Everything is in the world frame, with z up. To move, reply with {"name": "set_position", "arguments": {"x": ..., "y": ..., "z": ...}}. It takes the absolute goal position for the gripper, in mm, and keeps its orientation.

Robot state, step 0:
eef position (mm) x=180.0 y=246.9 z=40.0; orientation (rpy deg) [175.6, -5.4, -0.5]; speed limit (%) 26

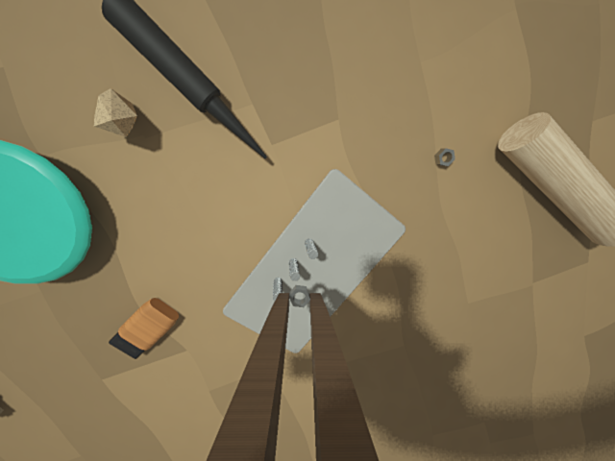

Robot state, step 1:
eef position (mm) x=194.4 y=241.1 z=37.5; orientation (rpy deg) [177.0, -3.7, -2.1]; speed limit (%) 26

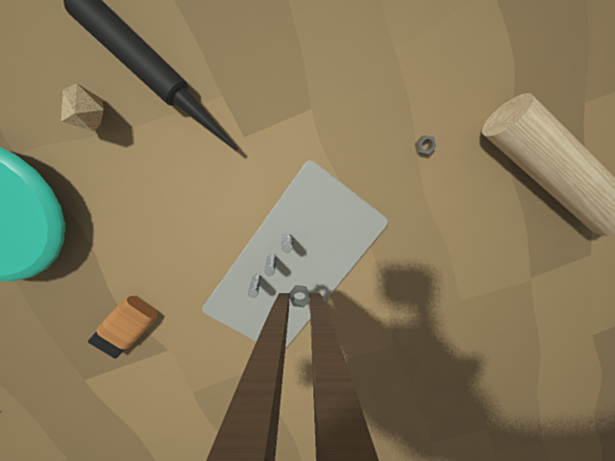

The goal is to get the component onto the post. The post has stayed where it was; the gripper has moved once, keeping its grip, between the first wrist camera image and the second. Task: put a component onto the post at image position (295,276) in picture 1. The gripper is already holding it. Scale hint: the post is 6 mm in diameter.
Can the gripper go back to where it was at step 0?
{"name": "set_position", "arguments": {"x": 180.0, "y": 246.9, "z": 40.0}}
